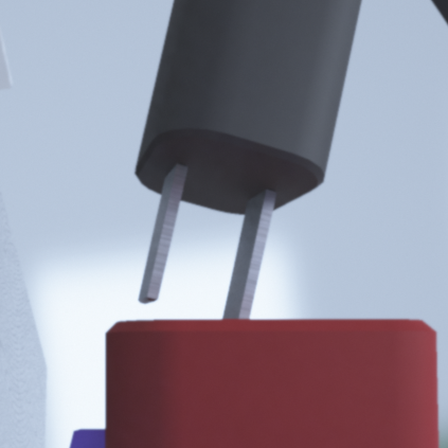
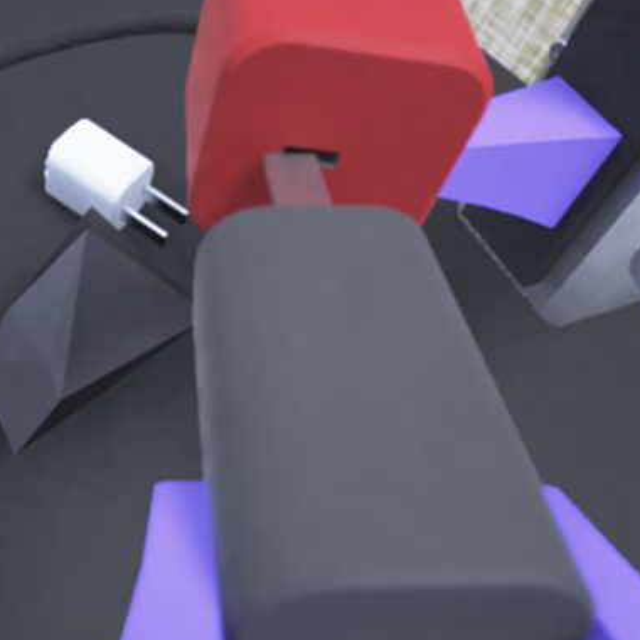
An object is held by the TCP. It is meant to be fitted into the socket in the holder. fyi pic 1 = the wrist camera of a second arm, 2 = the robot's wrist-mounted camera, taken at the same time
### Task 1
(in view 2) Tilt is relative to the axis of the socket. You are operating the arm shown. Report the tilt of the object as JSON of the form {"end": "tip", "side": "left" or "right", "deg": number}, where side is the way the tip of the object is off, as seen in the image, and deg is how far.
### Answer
{"end": "tip", "side": "left", "deg": 4}
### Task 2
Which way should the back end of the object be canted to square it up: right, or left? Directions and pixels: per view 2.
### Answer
It should be canted left.
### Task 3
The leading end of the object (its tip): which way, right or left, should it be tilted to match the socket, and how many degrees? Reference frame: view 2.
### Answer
Right, 4°
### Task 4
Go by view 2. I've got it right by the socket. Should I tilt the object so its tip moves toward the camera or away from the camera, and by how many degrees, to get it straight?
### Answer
Tip toward the camera, 12°
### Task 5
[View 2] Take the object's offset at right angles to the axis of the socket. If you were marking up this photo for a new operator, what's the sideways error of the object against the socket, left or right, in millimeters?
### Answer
Left, 2 mm
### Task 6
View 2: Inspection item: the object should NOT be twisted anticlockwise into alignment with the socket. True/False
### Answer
True
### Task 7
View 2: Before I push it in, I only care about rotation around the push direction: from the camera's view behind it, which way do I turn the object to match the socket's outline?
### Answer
Clockwise
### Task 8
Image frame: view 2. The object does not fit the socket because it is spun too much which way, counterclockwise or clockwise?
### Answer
counterclockwise
